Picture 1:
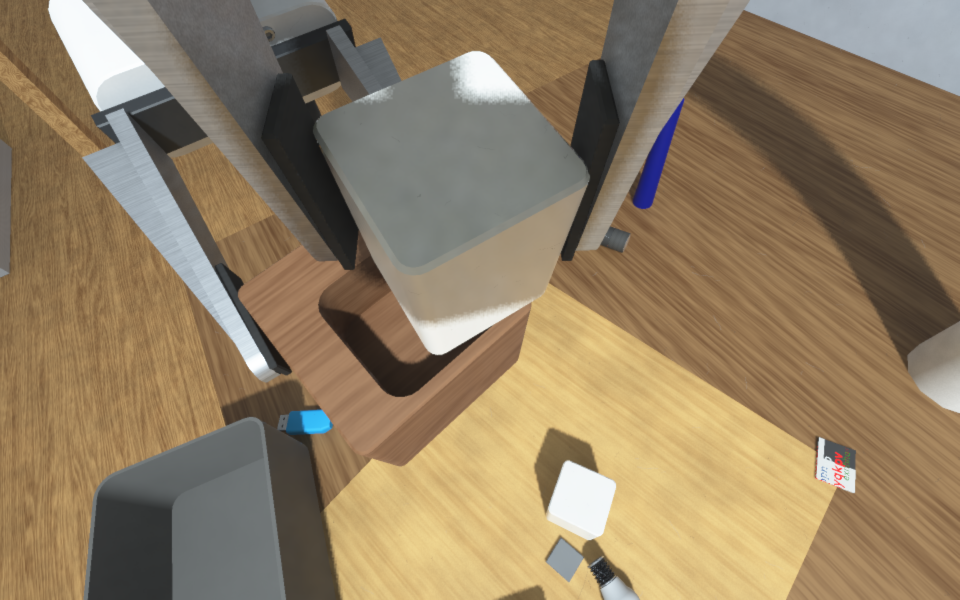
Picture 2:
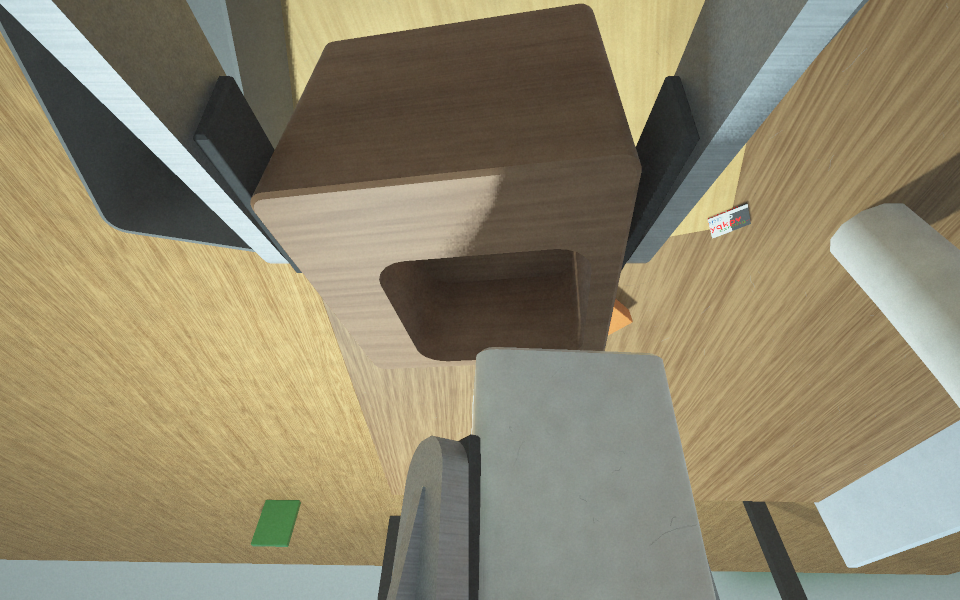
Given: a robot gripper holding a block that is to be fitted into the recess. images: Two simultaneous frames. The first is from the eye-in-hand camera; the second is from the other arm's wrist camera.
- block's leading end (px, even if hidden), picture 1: x=458, y=271
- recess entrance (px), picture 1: x=410, y=304
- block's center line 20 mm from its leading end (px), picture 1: x=455, y=232
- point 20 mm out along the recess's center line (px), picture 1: x=397, y=271
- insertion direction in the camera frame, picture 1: [0.01, 0.41, 0.91]
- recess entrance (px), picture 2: x=491, y=316
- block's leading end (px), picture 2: x=554, y=382
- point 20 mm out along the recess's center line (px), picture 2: x=490, y=399
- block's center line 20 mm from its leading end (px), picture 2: x=562, y=479
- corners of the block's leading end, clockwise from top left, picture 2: x=481, y=346, x=662, y=353, x=608, y=409, x=475, y=404
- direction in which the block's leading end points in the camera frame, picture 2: [0.02, -0.85, 0.53]
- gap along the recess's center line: 13.6 mm
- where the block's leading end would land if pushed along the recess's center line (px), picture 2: x=550, y=329
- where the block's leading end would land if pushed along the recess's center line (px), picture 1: x=461, y=293

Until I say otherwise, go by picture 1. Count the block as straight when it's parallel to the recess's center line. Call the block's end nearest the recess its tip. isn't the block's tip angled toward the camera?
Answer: no

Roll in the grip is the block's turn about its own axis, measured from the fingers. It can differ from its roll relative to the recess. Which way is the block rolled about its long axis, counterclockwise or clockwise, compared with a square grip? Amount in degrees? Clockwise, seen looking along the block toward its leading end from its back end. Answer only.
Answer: 30° counterclockwise

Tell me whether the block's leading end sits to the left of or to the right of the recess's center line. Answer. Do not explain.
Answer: right

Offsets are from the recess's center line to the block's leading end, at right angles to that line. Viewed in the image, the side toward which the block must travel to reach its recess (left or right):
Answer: Left

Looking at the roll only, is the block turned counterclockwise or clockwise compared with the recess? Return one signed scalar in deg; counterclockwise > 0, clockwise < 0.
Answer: -11

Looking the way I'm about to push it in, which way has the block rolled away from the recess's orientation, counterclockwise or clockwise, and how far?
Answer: Clockwise, 11°.
